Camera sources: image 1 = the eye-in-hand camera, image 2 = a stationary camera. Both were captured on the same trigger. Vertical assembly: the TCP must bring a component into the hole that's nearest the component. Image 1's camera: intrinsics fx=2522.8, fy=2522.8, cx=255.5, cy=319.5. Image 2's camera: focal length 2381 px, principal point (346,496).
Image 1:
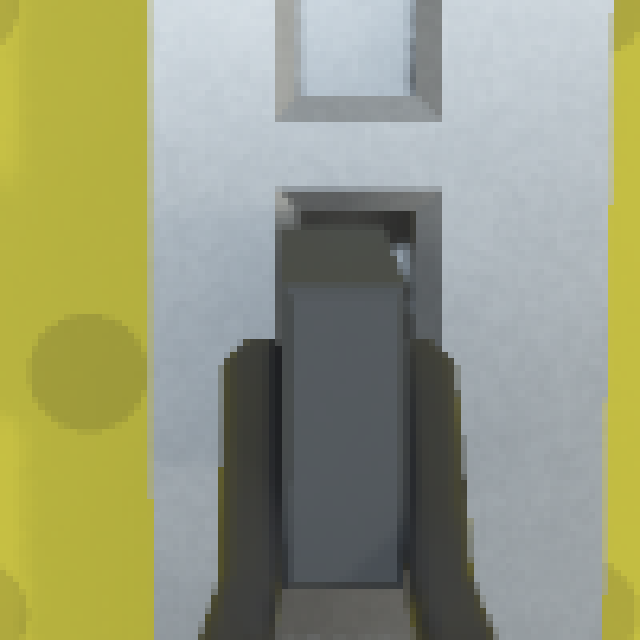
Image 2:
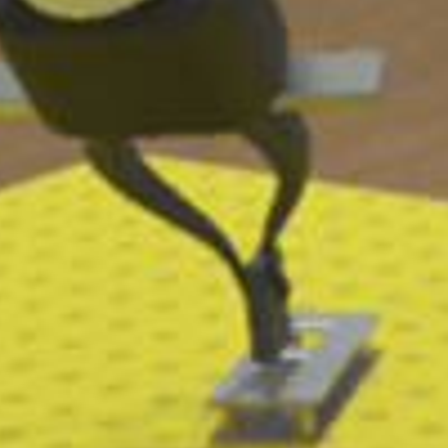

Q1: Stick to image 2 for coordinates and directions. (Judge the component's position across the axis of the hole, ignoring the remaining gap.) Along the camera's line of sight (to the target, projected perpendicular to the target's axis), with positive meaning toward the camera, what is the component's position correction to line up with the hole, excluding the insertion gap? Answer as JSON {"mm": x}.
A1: {"mm": 1}
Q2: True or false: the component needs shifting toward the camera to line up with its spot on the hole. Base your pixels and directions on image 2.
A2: True
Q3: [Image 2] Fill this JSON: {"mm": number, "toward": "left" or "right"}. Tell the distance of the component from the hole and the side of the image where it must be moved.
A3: {"mm": 2, "toward": "right"}
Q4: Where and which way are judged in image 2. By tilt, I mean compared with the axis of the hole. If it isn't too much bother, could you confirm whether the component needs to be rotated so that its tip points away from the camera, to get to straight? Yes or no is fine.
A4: No
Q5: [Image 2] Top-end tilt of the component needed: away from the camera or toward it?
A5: The top end needs tilting 2.4° away from the camera.
